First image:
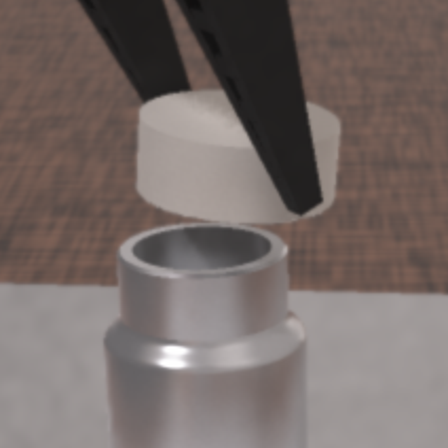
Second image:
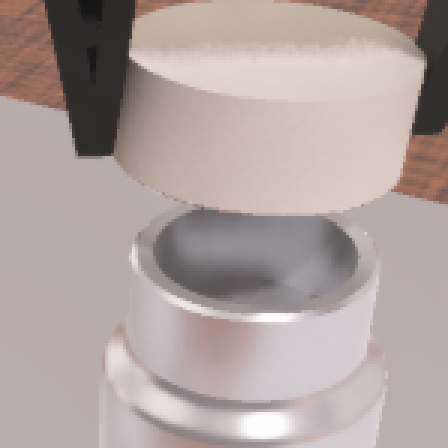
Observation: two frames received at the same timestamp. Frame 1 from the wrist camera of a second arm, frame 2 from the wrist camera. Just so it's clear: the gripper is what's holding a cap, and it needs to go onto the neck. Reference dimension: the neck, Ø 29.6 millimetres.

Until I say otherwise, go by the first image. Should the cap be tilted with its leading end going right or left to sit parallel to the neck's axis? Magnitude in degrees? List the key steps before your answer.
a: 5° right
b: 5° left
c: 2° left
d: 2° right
Leading end at [235, 191]
10 mm back along its center line: [238, 135]
If it were straight, that would be at [233, 134]
The difference has a component of 5.0 px right
At about 5.88 px/mm, that's 5.0 / 5.88 = 0.9 mm
Its upper end leans asin(0.9 / 10) = 5° that way, so its leading end points left
Final answer: a
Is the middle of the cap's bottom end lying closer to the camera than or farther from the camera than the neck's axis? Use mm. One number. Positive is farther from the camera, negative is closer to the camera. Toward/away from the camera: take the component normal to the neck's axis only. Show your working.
The first image: leading end at [235, 191], neck at [202, 247]
The second image: leading end at [253, 156], neck at [254, 250]
Let g be the gap along the axis, d the offset away from the first image's camera, and s the offset to the right in the first image
s ≈ 6.1 mm
In the first image it looks 9.3 mm out along the axis: 0.95 g + 0.31 d = 9.3
In the second image it looks -1.4 mm across the axis (right is positive): -0.97 d + 0.23 s = -1.4
Solving: g = 8.8 mm, d = 2.9 mm
Final answer: 2.9
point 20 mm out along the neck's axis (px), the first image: [197, 133]
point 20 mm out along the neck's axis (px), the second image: [272, 91]
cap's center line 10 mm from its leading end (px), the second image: [267, 73]
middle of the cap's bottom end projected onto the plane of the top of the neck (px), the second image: [246, 223]
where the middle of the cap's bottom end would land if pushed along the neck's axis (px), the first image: [236, 241]
